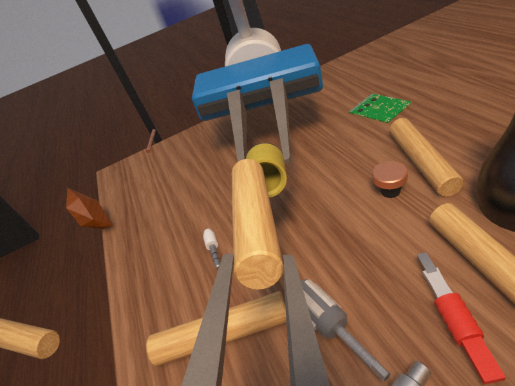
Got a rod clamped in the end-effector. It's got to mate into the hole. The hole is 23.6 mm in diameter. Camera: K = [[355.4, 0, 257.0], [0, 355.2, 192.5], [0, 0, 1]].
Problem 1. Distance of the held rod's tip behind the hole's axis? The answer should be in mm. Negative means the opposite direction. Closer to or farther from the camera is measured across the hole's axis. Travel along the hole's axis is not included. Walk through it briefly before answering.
Tip at [247, 173], hole at [265, 179]
Gap along the axis ≈ 1.1 mm
Pushed straight in, it lands at [247, 172]
Its miss has a component of 6.2 px toward the viewer
Scale that way ≈ 1.23 px/mm
Offset = 6.2 / 1.23 = 5.0 mm
Final answer: -5.0
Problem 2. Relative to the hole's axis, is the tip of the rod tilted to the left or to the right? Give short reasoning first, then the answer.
Tip at [247, 173]
50 mm back along its center line: [251, 208]
If it were straight, that would be at [244, 208]
The difference has a component of 7.3 px to the right
At about 1.65 px/mm, that's 7.3 / 1.65 = 4.4 mm
Its rear end leans asin(4.4 / 50) = 5° that way, so its tip points to the left
Final answer: Left
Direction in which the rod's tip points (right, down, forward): [-0.07, -0.47, 0.88]
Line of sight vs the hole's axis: 26°
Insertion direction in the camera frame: [0.01, -0.47, 0.88]
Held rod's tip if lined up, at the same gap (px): [265, 179]
